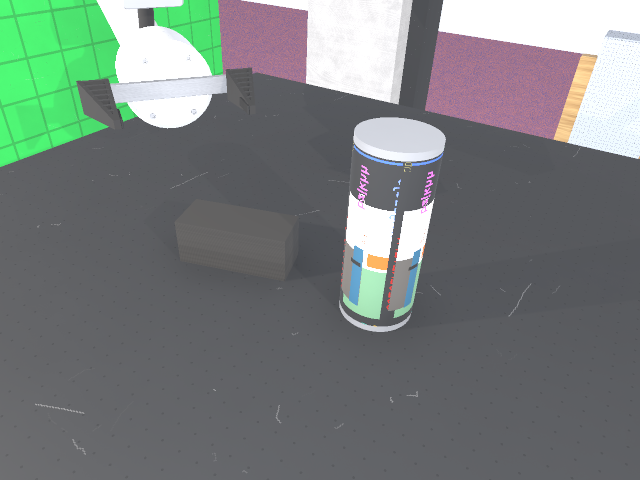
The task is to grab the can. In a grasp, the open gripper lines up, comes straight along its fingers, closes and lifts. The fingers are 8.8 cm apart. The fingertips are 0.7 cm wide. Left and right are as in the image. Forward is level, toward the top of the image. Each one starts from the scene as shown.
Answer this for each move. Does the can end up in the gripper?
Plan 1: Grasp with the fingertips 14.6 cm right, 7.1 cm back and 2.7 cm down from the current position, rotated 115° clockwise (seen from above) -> Yes
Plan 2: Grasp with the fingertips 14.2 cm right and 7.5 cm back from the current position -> Yes
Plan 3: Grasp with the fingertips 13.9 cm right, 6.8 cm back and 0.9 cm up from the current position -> Yes
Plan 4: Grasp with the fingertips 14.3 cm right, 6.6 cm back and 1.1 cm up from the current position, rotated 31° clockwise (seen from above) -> Yes
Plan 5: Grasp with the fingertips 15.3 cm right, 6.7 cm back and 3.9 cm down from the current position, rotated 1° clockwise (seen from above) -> Yes
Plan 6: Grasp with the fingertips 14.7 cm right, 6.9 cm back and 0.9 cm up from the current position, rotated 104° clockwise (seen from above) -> Yes
